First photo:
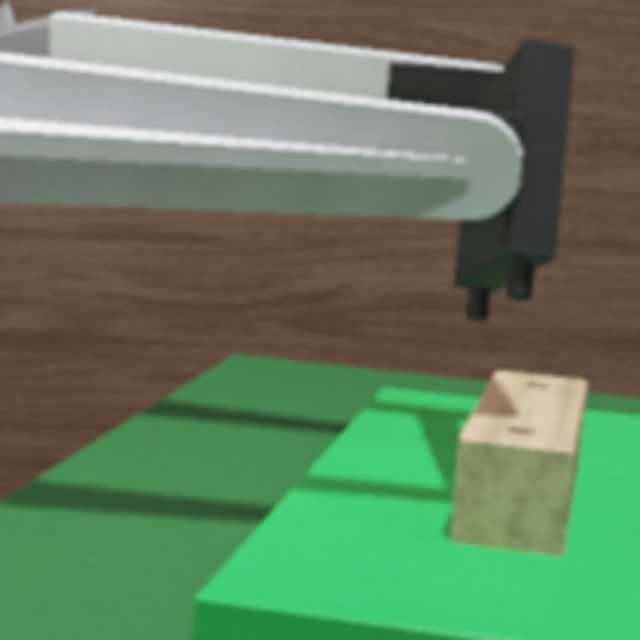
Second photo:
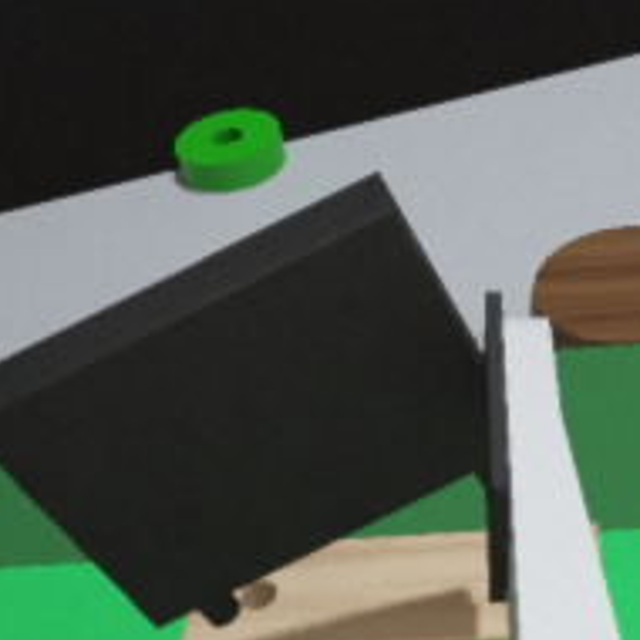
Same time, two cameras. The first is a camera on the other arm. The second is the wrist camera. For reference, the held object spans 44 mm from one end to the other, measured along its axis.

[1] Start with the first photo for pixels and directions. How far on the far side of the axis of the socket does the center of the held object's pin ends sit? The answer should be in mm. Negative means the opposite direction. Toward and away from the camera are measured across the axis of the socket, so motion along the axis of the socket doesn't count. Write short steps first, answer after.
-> The first photo: leading end at [496, 310], socket at [530, 405]
The second photo: leading end at [363, 548], socket at [393, 586]
Let g be the gap along the axis, d the offset away from the first photo's camera, and s the offset to the right in the first photo
s ≈ -7.8 mm
In the first photo it looks 16.7 mm out along the axis: 0.97 g + 0.22 d = 16.7
In the second photo it looks -2.3 mm across the axis (right is positive): -0.97 d + 0.22 s = -2.3
Solving: g = 17.1 mm, d = 0.6 mm
Final answer: 0.6
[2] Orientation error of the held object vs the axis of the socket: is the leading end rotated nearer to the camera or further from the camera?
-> nearer
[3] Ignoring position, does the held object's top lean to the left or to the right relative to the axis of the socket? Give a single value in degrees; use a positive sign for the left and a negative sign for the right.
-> 0
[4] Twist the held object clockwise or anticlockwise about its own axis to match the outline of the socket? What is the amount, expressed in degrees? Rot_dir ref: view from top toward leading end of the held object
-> clockwise, 16°
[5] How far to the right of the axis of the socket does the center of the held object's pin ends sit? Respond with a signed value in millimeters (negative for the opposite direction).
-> -7.8
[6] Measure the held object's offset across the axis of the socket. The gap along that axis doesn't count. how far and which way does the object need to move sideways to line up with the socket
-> 7.8 mm right
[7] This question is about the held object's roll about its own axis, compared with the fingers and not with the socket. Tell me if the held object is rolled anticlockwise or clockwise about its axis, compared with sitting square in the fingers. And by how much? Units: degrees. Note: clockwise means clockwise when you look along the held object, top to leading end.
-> anticlockwise, 12°
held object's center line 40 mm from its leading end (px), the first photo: [516, 100]
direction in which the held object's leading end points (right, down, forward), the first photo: [-0.10, 0.99, -0.12]
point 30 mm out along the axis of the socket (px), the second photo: [351, 431]
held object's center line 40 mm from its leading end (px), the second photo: [193, 321]
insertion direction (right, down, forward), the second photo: [0.09, 0.77, 0.64]
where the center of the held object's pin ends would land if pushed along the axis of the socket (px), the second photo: [387, 632]
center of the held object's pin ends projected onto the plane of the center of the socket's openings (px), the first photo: [488, 400]
